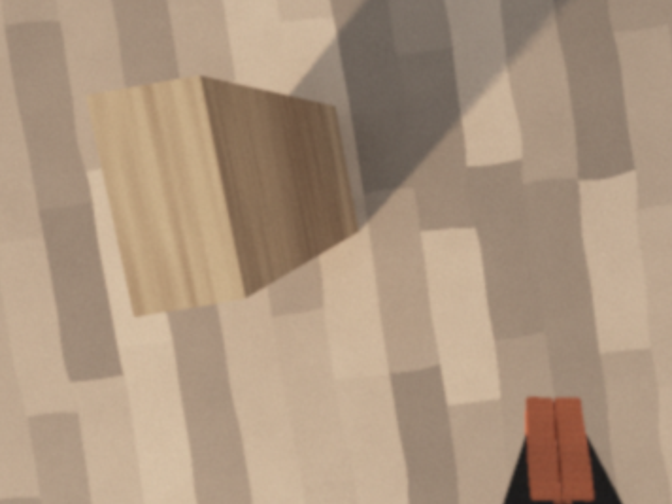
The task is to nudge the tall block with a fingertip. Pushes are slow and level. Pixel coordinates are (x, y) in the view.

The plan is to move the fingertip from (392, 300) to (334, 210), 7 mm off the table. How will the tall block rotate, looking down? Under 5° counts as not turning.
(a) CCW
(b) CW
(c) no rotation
c

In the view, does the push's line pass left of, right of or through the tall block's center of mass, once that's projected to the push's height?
Through it

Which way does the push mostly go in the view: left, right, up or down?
up
